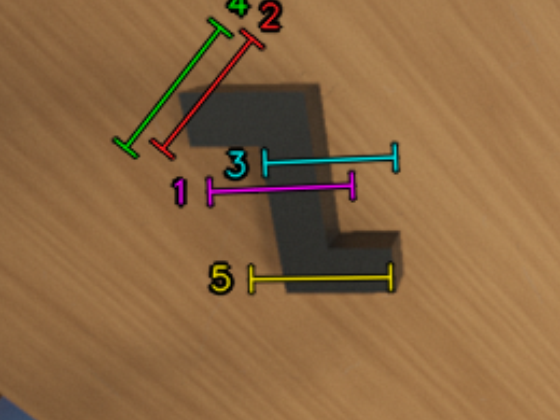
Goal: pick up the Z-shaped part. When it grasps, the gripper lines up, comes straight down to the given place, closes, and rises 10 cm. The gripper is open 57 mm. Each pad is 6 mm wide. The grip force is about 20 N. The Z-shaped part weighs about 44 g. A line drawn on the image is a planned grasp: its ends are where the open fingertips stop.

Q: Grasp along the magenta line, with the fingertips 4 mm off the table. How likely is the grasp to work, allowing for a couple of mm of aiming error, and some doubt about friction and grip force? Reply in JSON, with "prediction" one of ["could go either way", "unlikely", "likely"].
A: {"prediction": "likely"}
